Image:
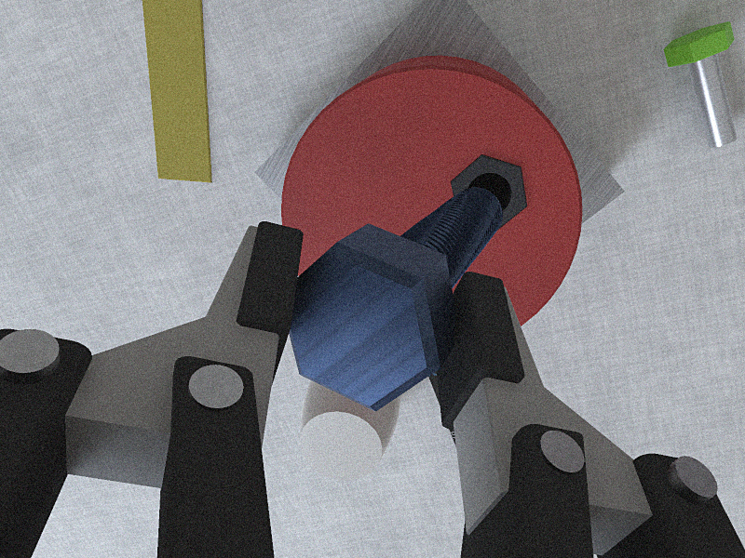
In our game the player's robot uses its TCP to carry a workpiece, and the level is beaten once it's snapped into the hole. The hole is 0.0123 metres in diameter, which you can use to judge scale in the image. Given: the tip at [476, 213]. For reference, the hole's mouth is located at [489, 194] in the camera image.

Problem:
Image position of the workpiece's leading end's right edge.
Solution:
[502, 215]

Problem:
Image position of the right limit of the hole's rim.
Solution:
[511, 195]

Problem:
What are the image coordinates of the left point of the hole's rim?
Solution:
[466, 193]

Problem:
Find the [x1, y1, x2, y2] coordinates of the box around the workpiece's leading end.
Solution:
[450, 187, 502, 239]

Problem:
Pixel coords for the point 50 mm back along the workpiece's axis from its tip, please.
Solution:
[406, 281]

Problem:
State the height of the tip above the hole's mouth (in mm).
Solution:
38 mm

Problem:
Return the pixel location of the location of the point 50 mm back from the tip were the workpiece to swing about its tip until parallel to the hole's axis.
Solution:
[485, 312]

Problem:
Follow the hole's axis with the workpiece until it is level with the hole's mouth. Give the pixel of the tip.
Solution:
[472, 173]

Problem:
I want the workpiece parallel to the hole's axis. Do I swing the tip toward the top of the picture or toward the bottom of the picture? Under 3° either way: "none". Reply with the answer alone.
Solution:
up

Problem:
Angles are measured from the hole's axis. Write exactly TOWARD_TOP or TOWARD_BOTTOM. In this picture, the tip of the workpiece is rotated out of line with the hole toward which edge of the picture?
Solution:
TOWARD_BOTTOM

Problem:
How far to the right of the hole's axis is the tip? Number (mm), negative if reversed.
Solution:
-5

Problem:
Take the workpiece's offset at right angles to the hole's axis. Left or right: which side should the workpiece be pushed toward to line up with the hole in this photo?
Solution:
right

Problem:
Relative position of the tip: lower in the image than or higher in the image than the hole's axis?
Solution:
higher

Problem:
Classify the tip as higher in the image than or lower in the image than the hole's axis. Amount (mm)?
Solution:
higher, 6 mm

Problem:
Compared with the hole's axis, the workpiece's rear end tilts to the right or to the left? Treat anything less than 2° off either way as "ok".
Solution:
left

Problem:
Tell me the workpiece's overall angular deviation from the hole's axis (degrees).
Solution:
14°
